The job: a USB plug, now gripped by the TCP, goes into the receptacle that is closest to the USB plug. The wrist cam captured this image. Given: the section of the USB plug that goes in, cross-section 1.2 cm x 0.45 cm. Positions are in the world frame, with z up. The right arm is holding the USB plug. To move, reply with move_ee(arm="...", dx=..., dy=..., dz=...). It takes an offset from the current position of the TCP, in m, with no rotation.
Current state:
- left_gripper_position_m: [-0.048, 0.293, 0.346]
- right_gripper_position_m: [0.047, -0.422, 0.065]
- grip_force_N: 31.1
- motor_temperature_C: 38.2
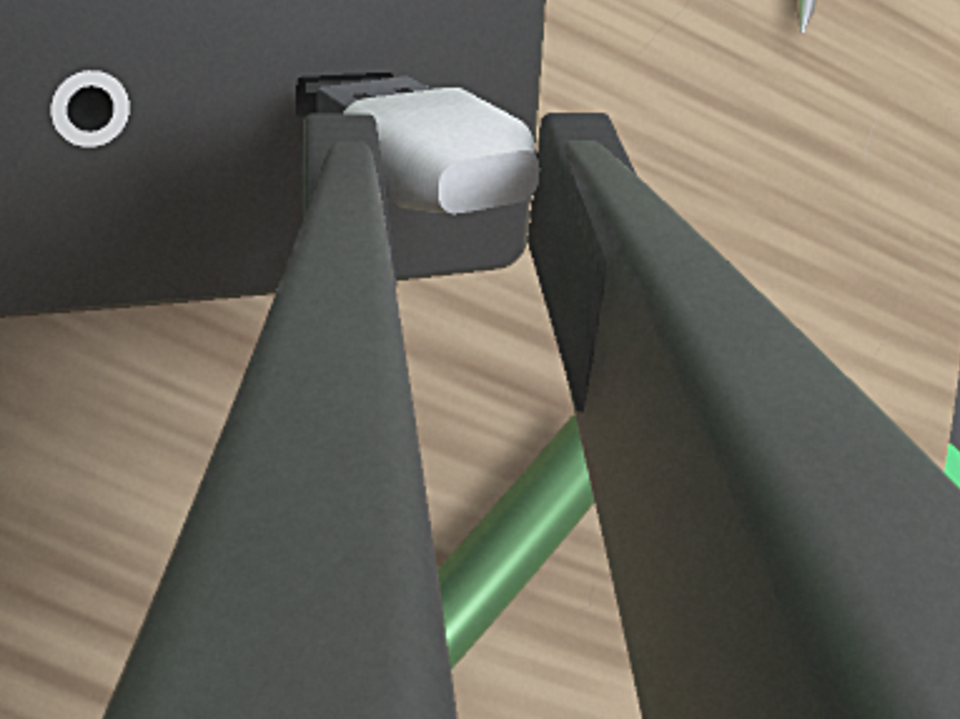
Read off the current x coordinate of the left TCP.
-0.048

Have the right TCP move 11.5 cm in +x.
move_ee(arm="right", dx=0.115, dy=0.000, dz=0.000)

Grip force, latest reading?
31.1 N
